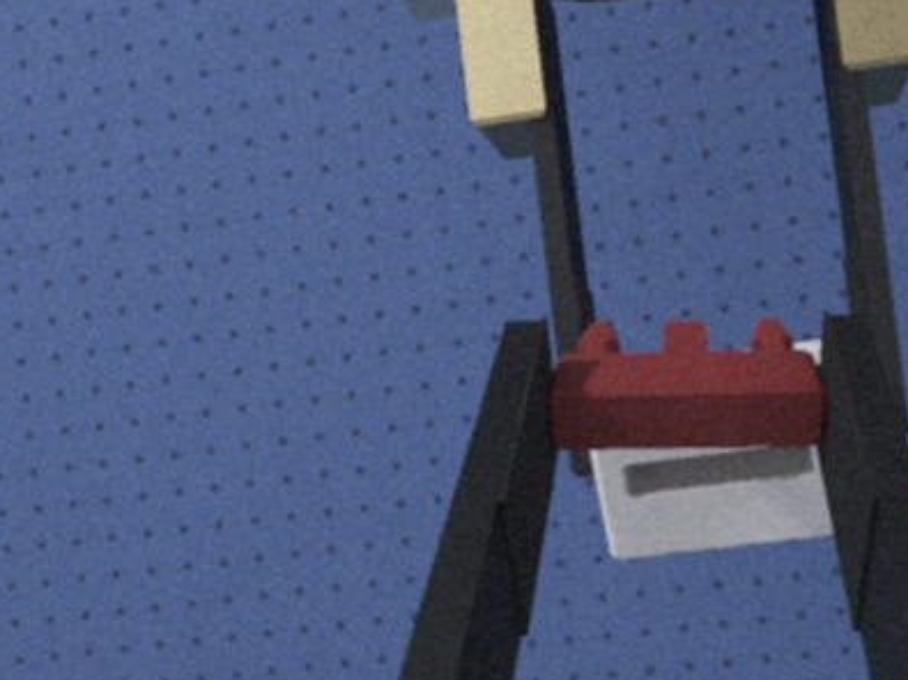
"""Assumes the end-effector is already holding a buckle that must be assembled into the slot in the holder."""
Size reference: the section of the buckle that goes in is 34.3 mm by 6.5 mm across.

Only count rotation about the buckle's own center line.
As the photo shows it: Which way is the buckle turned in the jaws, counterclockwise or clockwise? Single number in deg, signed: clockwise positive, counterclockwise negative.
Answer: 0.0
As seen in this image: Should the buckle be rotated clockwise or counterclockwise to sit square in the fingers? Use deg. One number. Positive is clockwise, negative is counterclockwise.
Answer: 0.0
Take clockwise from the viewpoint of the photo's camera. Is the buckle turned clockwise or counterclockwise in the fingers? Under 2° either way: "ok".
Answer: ok
